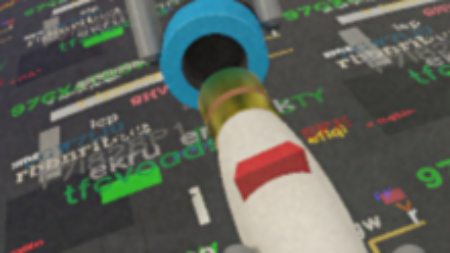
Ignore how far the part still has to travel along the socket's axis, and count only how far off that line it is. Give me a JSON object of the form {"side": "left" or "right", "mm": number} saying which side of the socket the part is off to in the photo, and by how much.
{"side": "right", "mm": 3}
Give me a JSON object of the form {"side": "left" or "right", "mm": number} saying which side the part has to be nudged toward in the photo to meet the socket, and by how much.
{"side": "left", "mm": 3}
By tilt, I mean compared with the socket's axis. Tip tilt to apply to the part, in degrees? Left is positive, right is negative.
-12°
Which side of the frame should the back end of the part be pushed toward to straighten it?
Left
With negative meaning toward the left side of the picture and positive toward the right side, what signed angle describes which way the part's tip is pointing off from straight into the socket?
-12°
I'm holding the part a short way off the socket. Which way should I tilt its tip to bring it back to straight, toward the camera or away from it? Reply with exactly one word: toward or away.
away
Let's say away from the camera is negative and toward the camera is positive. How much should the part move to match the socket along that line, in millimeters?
+4 mm
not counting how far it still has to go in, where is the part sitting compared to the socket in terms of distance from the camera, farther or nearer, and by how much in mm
farther, 4 mm
